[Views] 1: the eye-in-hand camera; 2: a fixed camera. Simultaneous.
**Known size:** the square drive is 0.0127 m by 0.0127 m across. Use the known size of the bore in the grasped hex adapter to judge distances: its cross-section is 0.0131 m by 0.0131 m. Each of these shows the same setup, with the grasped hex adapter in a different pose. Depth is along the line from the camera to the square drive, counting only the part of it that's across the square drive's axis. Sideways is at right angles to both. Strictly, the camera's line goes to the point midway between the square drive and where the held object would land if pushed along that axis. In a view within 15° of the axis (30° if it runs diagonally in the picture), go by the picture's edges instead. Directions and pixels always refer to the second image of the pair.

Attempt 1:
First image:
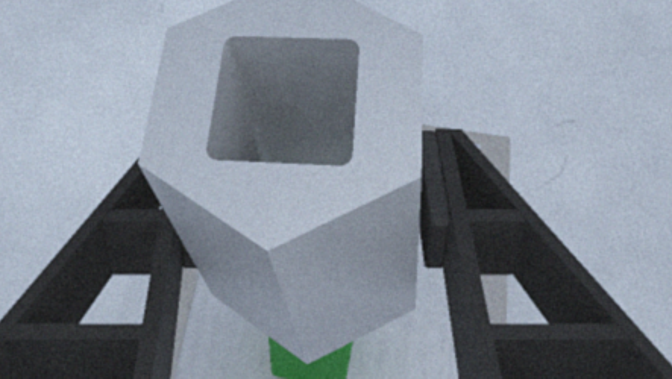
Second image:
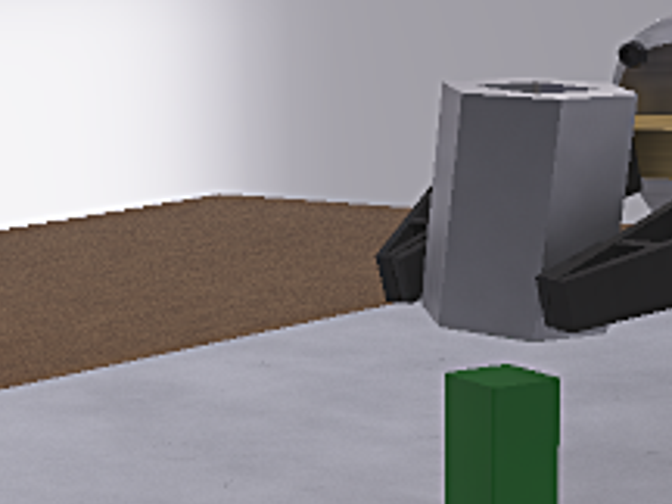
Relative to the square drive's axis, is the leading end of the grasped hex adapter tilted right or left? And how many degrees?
Left, 5°
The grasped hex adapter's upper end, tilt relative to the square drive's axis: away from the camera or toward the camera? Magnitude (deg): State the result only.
Toward, 3°
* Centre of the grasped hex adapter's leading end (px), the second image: (510, 319)

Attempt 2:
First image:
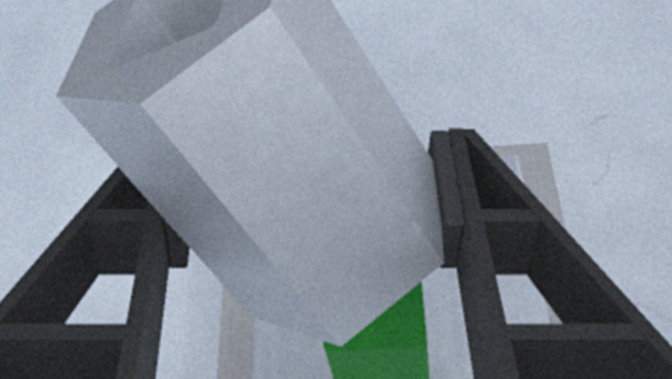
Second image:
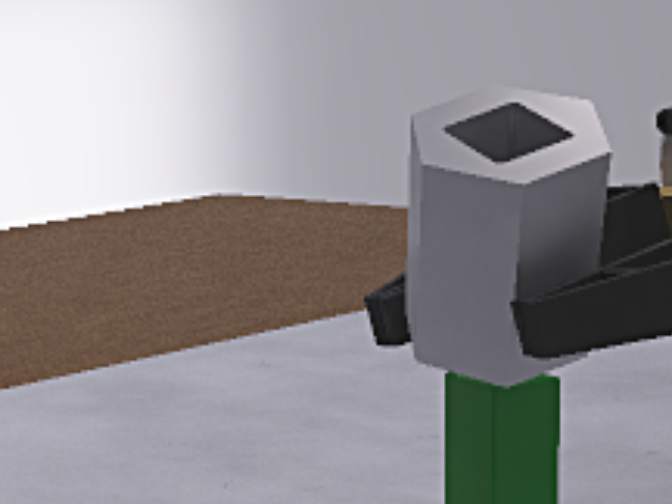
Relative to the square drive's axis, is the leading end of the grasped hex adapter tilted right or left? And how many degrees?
Left, 3°
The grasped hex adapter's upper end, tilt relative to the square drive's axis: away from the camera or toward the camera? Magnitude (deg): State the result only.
Toward, 26°
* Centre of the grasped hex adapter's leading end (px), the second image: (493, 332)
